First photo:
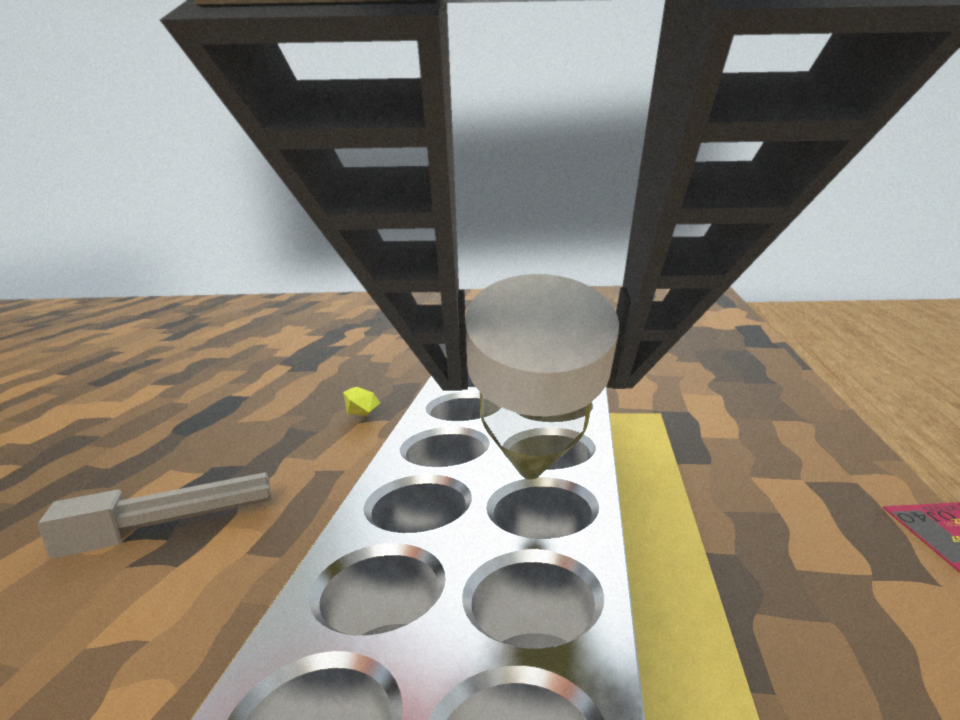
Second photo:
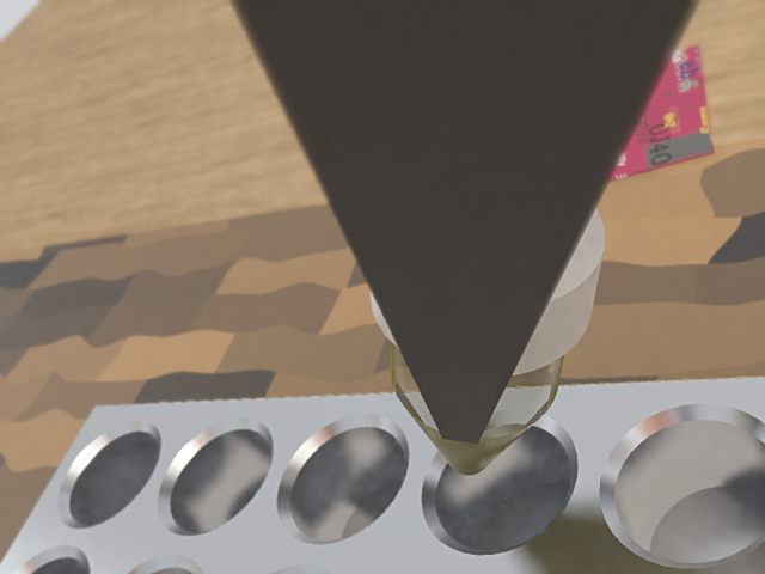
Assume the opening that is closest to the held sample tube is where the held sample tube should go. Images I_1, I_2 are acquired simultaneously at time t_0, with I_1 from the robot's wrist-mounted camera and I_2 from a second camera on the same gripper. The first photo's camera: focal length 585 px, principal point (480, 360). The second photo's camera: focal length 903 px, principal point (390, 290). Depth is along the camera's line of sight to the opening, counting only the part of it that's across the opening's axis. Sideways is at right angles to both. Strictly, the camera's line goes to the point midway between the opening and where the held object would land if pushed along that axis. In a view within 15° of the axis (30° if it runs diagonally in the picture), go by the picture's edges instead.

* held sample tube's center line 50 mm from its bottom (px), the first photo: (540, 330)
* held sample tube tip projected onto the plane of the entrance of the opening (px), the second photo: (491, 492)
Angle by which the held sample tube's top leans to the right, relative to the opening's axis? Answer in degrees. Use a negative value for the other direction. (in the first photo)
4
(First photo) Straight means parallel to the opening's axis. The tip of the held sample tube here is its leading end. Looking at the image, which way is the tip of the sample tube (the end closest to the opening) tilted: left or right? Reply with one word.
left
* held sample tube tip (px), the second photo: (467, 459)
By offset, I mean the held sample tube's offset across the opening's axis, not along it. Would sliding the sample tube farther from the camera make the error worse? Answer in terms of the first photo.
Yes
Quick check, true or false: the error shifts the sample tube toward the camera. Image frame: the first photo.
False
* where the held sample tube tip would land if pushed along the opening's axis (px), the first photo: (531, 504)
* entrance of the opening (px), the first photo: (542, 505)
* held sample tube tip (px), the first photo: (530, 469)
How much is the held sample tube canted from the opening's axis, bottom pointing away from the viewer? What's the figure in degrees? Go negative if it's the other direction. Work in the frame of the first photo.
26
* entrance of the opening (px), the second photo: (497, 478)
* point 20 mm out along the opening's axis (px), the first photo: (539, 439)
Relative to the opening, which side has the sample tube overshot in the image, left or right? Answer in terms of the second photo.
Left
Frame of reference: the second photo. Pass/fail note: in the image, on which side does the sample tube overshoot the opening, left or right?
Left
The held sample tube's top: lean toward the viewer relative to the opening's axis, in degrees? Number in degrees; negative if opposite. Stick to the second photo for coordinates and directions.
13
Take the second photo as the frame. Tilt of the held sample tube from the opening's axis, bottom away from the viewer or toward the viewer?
away
